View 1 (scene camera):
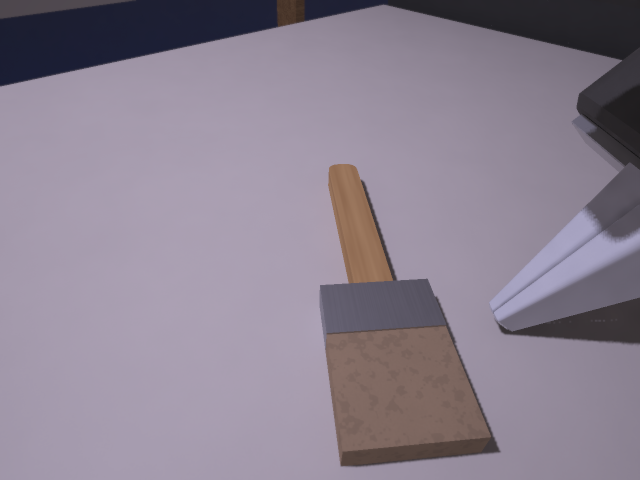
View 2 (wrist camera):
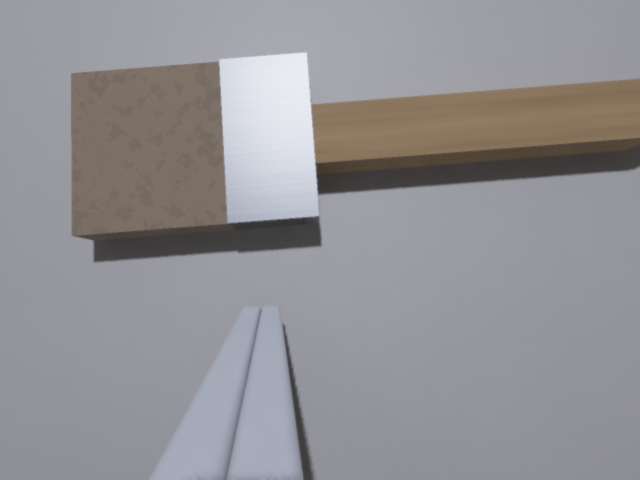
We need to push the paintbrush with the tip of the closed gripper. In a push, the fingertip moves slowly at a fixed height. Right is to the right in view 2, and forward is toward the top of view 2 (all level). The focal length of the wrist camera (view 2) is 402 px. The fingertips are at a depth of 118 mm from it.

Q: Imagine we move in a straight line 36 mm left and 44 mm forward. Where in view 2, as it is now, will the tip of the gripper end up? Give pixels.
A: [149, 175]

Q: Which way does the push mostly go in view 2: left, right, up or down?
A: up

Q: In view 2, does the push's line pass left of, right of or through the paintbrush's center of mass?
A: Left of it

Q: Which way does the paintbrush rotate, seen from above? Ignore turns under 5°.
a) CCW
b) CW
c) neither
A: b

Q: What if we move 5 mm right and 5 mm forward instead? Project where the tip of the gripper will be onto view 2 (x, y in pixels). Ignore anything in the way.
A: [281, 300]

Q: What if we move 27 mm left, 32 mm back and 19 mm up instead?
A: [135, 462]

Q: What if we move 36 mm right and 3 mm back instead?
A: [386, 329]
